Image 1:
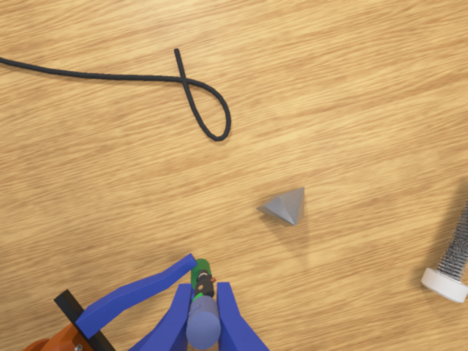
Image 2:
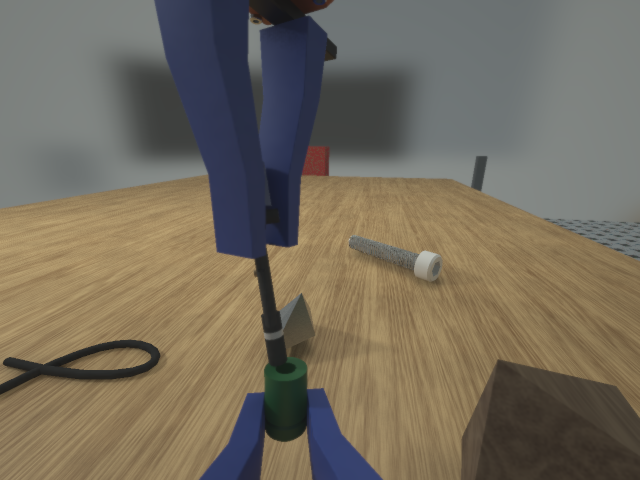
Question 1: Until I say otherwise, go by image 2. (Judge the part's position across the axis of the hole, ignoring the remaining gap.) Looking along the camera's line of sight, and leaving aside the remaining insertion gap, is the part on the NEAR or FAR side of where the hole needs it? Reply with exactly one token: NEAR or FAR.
FAR
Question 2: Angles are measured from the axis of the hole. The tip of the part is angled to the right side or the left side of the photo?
It is angled to the right side.
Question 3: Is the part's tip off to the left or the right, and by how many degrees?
The right, 8°
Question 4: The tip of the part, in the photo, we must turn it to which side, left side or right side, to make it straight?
left
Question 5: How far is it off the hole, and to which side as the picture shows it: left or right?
3.0 mm to the left
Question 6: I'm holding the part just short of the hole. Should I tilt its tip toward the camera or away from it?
Away from the camera.
